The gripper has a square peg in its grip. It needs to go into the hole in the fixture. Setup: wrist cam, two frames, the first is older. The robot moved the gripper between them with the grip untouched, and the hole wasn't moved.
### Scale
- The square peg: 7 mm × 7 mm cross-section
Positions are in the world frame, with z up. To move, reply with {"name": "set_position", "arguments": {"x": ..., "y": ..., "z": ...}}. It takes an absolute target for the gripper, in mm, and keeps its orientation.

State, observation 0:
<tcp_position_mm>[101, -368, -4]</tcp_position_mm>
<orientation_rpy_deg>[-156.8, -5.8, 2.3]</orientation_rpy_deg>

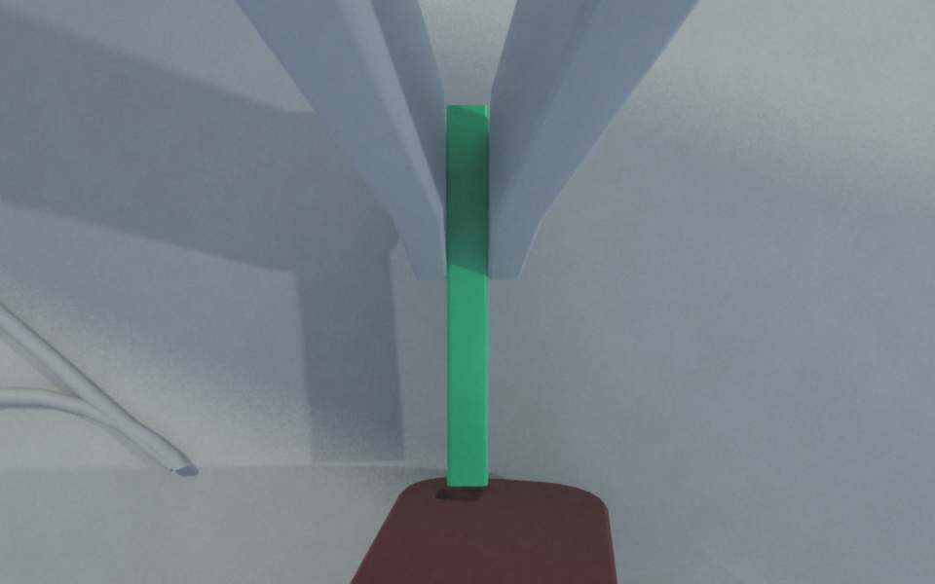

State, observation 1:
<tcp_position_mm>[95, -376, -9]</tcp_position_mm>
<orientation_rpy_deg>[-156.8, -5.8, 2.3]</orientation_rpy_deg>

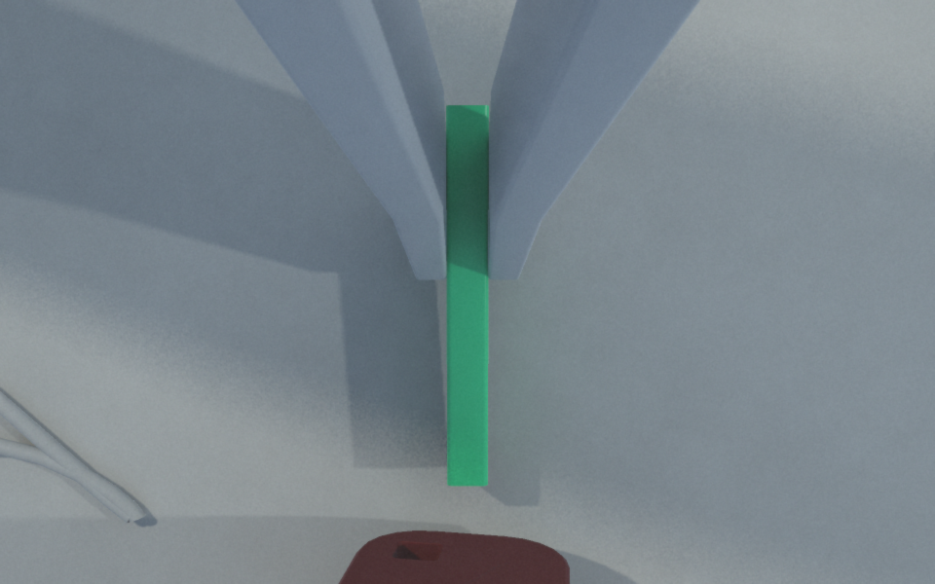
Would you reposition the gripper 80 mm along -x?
{"name": "set_position", "arguments": {"x": 15, "y": -376, "z": -9}}
